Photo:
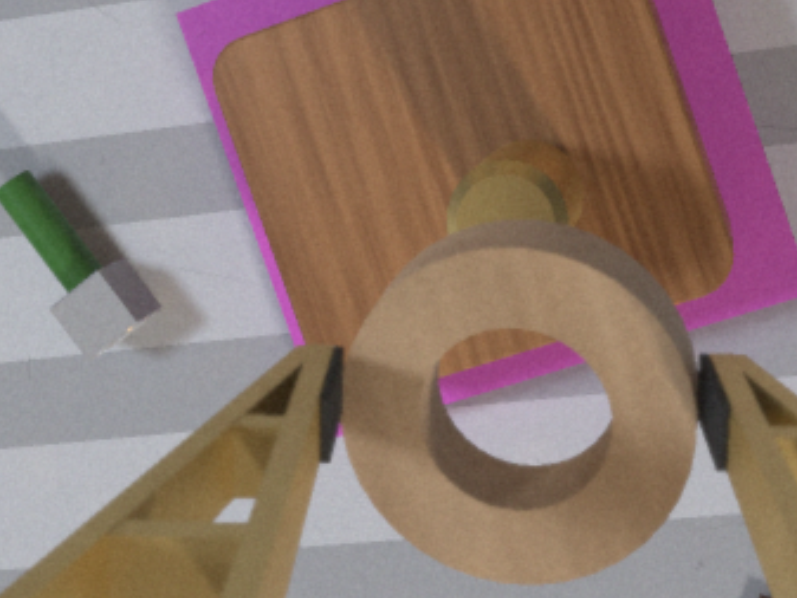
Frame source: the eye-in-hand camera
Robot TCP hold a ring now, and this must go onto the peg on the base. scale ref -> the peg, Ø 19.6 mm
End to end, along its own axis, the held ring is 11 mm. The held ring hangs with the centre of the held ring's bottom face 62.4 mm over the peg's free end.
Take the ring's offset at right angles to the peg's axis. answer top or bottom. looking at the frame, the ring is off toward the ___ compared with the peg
bottom
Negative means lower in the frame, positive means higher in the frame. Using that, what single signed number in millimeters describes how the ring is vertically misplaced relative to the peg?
-6.9 mm
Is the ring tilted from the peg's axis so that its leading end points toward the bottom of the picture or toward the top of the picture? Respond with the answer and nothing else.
Up
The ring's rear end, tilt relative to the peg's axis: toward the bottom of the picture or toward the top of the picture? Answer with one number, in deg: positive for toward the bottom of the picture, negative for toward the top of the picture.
+6
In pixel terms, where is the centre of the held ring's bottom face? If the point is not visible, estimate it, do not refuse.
[528, 380]
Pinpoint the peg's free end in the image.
[505, 223]
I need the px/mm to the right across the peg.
6.3
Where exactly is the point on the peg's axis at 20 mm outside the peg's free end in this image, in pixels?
[486, 247]
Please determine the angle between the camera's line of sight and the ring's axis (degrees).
24°
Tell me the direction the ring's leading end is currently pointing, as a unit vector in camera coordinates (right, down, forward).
[0.17, -0.20, 0.96]
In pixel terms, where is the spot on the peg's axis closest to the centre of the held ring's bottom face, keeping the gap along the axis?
[430, 317]
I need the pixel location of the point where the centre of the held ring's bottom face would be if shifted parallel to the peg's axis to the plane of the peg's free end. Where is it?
[577, 269]
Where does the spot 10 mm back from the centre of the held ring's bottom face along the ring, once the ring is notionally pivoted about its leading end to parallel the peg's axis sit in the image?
[516, 406]
